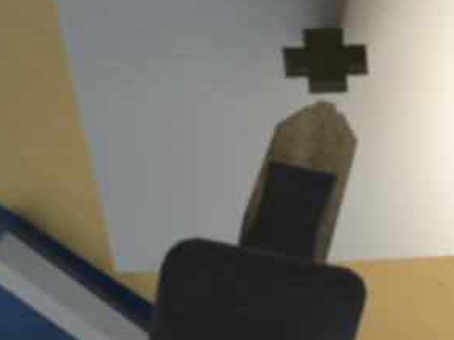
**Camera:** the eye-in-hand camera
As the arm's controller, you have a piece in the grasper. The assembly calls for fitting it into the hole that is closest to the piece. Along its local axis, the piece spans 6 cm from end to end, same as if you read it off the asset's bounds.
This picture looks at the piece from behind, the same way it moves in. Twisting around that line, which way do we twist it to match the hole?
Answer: Counterclockwise.

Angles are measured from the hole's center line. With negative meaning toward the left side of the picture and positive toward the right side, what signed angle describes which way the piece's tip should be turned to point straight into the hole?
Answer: -5°

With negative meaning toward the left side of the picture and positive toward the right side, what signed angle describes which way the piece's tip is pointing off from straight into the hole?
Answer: +5°

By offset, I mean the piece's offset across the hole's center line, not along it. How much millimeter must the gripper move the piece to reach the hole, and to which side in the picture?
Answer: 1 mm to the left

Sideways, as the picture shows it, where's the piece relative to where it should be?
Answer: Too far right

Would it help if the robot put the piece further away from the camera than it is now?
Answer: No
